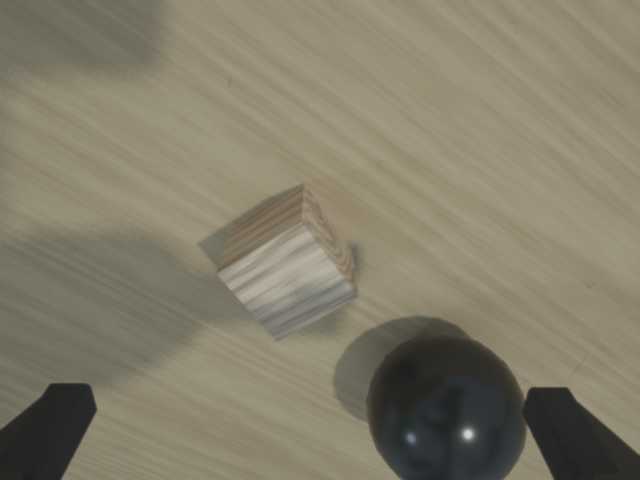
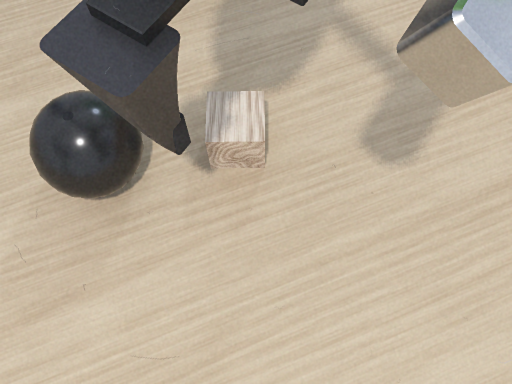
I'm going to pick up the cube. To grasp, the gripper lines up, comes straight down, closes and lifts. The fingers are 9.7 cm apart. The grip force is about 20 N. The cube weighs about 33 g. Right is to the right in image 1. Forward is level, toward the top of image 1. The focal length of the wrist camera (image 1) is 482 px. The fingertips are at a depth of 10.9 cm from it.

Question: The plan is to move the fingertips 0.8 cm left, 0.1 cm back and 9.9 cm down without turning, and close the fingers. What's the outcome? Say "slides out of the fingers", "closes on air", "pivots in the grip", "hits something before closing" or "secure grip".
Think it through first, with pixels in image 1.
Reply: Open fingertips: (175, 217) and (412, 220)
Their height above the table: 1.1 cm
Way in: clear.
The fingers overlap it by 2.7 cm from their tips.
They meet a corner or a slope.
That's too steep for friction to hold.
Answer: slides out of the fingers

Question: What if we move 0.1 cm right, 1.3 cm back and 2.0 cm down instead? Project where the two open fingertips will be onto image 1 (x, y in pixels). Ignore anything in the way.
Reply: (141, 377) and (491, 380)

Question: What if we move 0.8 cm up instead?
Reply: (78, 427) and (539, 430)

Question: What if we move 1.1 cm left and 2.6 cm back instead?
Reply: (74, 474) and (461, 476)

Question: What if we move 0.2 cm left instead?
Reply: (83, 398) and (514, 401)
